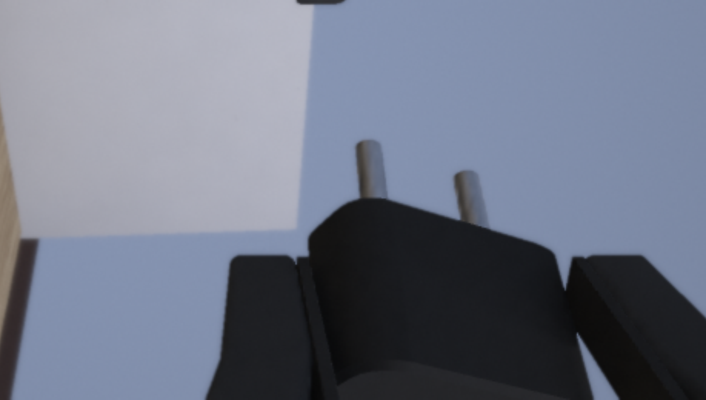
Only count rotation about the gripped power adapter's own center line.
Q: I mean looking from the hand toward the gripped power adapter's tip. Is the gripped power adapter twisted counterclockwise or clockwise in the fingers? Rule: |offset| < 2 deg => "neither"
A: clockwise
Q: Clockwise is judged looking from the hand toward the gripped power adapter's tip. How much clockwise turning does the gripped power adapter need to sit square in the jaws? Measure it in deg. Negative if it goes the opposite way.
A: -23
